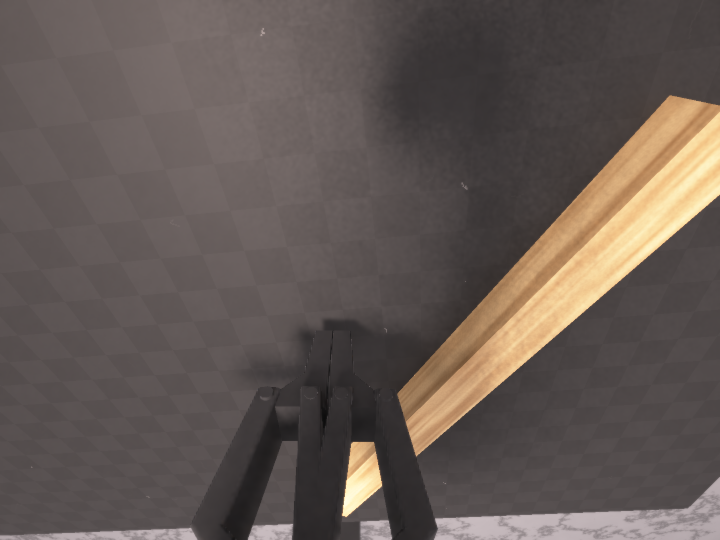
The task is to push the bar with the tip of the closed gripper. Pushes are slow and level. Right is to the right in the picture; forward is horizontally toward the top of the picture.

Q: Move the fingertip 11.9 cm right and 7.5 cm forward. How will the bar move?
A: It slides, and turns clockwise by about 10° (seen from above).

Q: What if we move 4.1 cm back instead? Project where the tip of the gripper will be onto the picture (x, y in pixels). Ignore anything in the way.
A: [337, 403]

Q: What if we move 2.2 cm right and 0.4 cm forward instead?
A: [385, 341]

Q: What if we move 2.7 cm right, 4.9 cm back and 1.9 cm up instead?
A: [392, 449]

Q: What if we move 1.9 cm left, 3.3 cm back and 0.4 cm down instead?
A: [300, 387]
